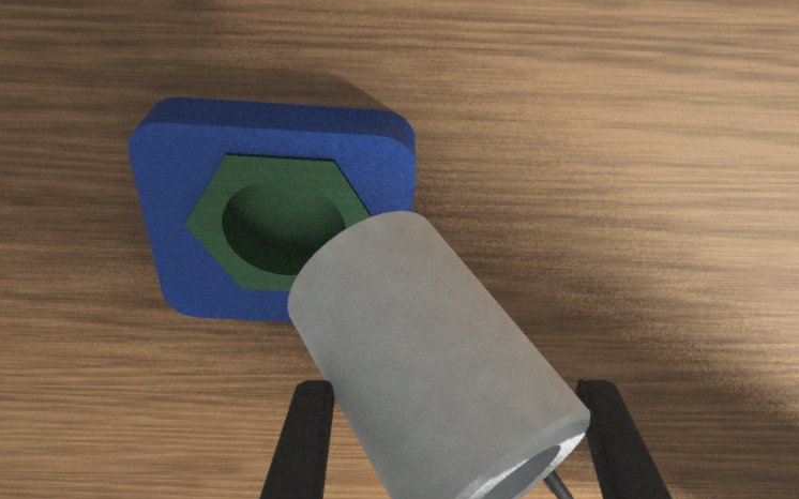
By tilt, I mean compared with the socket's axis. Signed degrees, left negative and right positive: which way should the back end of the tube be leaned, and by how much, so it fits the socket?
-34°

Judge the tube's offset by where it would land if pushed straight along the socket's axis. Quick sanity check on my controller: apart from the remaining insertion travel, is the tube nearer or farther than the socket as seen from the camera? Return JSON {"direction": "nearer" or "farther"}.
{"direction": "nearer"}

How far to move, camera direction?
30.2 mm away from the camera.

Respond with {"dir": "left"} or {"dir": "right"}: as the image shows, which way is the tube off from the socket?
{"dir": "right"}

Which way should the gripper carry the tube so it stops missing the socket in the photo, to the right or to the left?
It should carry it to the left.

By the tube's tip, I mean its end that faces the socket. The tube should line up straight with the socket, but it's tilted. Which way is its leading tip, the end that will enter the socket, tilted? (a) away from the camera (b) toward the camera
b

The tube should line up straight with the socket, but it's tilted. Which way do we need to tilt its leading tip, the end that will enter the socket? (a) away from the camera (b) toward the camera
a

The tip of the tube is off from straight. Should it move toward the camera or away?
away
